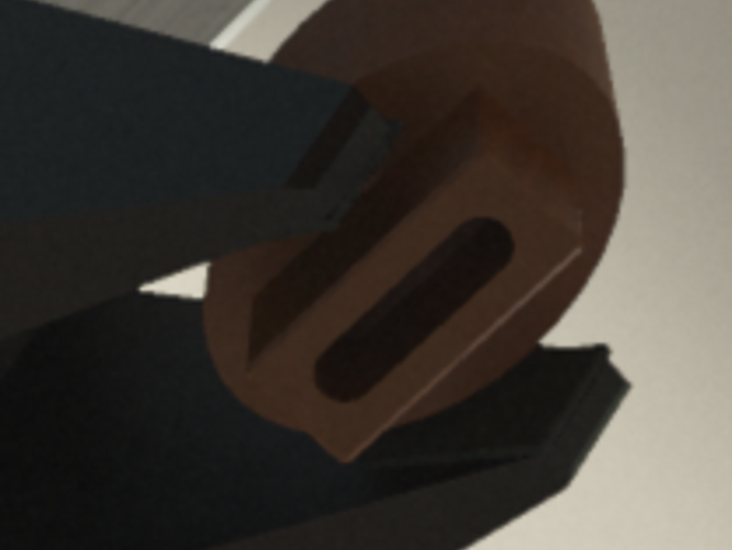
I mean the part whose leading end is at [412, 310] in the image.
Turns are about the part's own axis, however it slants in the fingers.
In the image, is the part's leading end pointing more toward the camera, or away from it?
toward
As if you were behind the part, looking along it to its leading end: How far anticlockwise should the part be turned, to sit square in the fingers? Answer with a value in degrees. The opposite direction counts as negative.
6
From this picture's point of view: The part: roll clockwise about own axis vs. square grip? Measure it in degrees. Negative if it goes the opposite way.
-6
